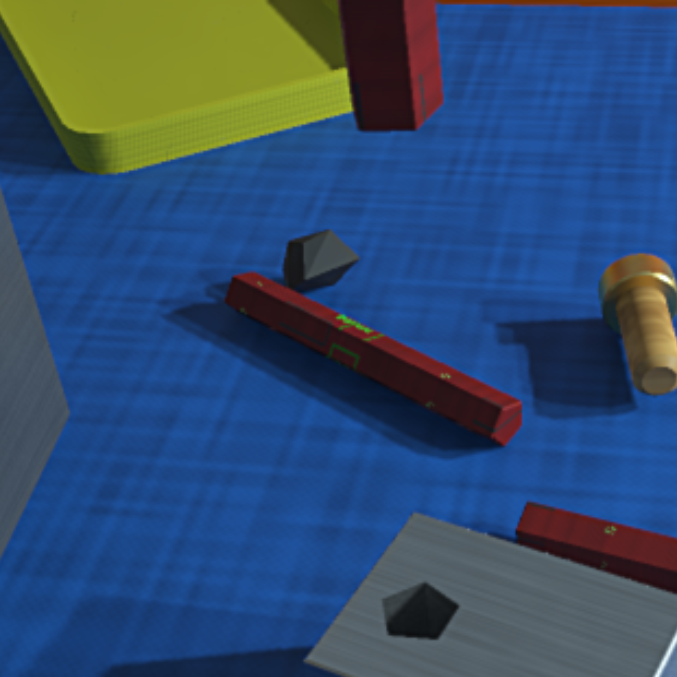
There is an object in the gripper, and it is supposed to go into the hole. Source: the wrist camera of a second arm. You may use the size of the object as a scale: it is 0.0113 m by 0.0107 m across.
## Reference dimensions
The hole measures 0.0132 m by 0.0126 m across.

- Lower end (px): (394, 114)
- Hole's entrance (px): (418, 612)
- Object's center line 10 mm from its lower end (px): (385, 31)
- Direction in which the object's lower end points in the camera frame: [0.09, 0.73, 0.68]
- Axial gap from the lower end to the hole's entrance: 87.7 mm
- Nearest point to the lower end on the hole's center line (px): (374, 114)
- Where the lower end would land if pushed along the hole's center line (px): (433, 612)

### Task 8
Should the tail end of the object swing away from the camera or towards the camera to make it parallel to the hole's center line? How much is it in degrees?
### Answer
1 deg towards

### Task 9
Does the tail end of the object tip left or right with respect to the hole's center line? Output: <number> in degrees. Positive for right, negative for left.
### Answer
-2

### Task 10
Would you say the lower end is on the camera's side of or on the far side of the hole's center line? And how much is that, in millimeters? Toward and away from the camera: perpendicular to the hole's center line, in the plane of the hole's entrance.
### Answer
0.4 mm to the camera's side
